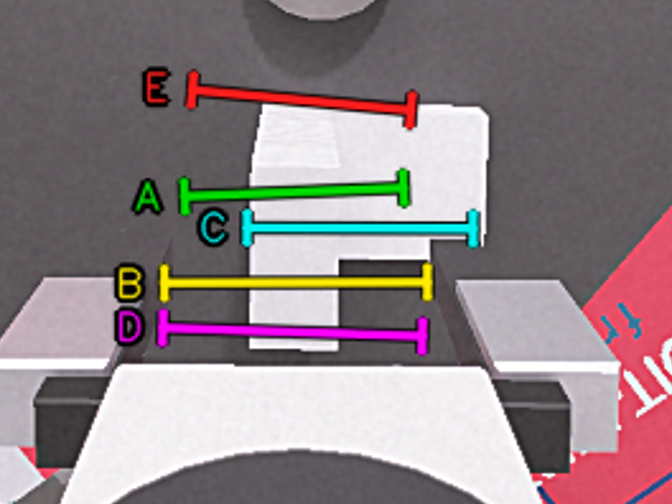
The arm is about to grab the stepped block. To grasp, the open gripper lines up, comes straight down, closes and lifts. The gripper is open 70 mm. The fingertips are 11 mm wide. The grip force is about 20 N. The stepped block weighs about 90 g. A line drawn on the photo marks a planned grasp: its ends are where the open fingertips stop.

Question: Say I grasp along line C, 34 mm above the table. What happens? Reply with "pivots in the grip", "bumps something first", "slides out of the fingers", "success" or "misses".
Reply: success
